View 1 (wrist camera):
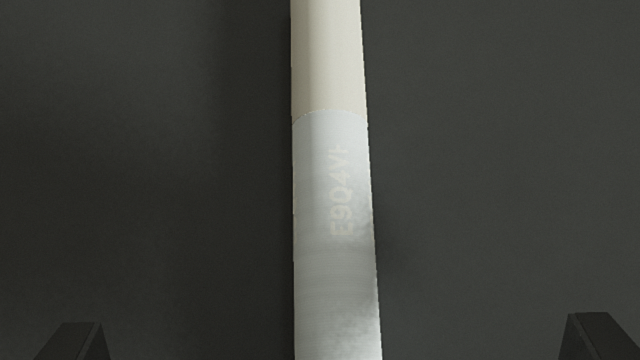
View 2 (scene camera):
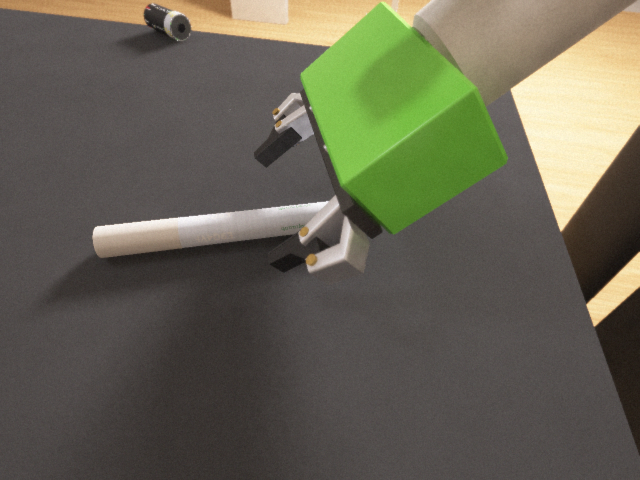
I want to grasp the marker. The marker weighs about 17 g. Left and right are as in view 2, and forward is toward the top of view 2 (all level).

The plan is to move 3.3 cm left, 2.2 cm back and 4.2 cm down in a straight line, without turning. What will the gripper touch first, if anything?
The table
